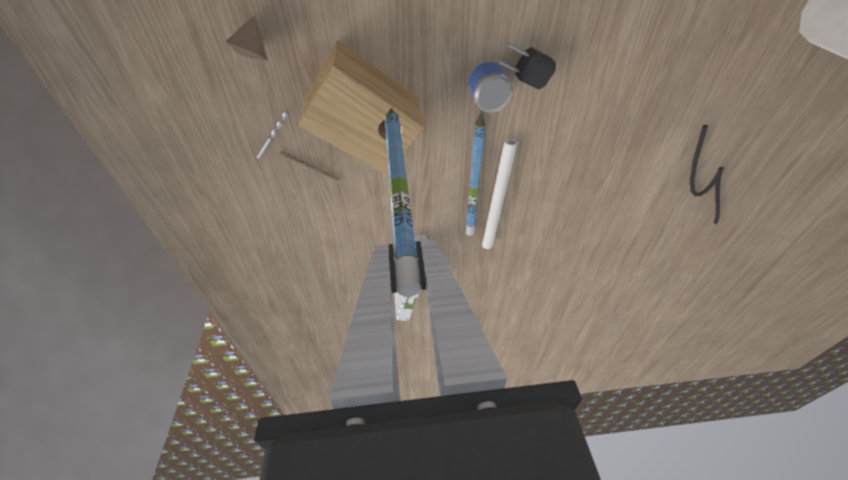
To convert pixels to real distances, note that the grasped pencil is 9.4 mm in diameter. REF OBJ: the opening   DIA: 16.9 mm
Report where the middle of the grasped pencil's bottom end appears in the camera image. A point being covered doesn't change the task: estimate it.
x=391, y=108
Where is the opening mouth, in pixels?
x=389, y=130
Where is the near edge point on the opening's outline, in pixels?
x=388, y=119
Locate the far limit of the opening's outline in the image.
x=390, y=140
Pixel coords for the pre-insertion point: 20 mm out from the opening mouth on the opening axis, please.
x=391, y=144
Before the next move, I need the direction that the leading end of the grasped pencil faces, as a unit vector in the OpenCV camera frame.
[-0.11, -0.71, 0.70]
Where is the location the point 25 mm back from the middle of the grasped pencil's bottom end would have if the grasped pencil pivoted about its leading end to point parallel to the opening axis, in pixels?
x=392, y=127
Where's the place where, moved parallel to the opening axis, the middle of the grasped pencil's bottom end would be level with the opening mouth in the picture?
x=389, y=96
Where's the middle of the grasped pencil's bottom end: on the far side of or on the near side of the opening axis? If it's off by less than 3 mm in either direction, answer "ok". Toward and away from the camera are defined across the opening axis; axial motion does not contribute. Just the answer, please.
near side
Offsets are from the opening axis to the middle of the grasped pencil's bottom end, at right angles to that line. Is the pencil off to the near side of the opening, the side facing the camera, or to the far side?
near
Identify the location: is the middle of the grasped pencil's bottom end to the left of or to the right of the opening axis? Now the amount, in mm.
2.2 mm right
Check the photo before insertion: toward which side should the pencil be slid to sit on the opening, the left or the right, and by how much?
The left, 2.2 mm
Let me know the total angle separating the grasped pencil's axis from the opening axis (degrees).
0
